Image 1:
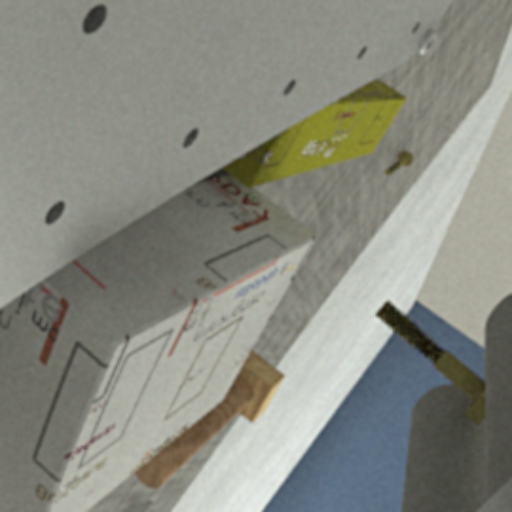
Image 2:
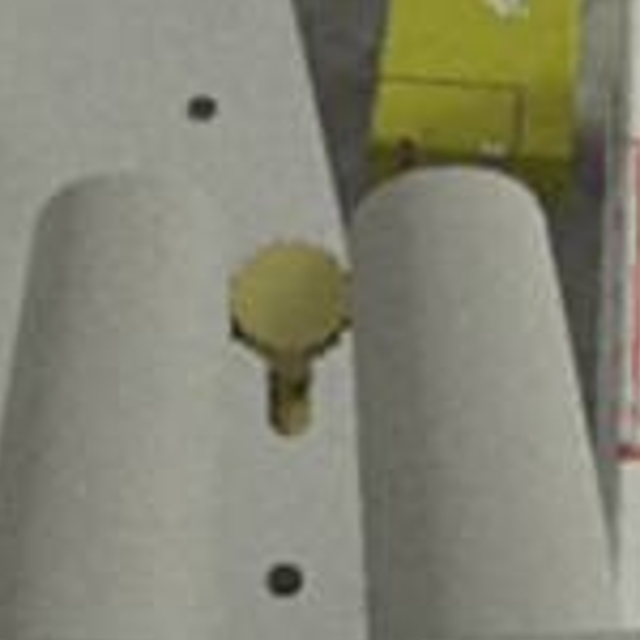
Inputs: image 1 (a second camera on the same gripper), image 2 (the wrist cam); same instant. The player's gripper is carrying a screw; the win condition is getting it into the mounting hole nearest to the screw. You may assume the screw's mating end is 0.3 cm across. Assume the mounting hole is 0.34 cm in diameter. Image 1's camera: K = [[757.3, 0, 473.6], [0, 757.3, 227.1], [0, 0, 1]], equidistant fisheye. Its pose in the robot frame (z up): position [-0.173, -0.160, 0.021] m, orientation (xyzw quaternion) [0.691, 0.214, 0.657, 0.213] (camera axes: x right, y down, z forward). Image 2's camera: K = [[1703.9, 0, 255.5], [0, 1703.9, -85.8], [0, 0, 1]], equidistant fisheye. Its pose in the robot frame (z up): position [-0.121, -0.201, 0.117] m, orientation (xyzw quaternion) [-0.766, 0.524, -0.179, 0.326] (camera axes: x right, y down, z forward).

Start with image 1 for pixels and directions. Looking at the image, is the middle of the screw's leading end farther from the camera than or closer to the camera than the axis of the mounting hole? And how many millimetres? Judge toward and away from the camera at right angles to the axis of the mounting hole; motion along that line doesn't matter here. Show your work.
Image 1: tip at (381, 307), mounting hole at (190, 138)
Image 2: tip at (289, 418), mounting hole at (284, 580)
Let g be the gap along the axis, d the offset away from image 1's camera, and s the offset downward in image 1
s ≈ 3.0 mm
In image 1 it looks 32.9 mm out along the axis: 0.91 g + 0.41 d - 0.01 s = 32.9
In image 2 it looks 1.9 mm across the axis (right is positive): 0.63 d + 0.78 s = 1.9
Solving: g = 36.5 mm, d = -0.7 mm
Answer: closer, 0.7 mm

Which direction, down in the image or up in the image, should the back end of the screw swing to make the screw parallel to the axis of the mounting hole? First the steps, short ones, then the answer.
Tip at (381, 307)
10 mm back along its center line: (439, 357)
If it were straight, that would be at (443, 351)
The difference has a component of 6.8 px down in the image
At about 7.6 px/mm, that's 6.8 / 7.6 = 0.9 mm
Its back end leans asin(0.9 / 10) = 5° that way, so its tip points up in the image
Answer: up
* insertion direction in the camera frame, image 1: [-0.82, -0.58, 0.05]
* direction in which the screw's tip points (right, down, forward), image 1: [-0.76, -0.64, 0.10]
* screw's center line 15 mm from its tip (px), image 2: (290, 326)
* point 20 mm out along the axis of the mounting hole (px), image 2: (270, 487)
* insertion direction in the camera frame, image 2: [0.07, 0.69, 0.72]
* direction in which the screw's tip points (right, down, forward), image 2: [0.01, 0.62, 0.78]
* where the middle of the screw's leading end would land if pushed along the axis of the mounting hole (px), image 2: (310, 603)
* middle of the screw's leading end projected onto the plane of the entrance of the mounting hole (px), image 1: (176, 153)
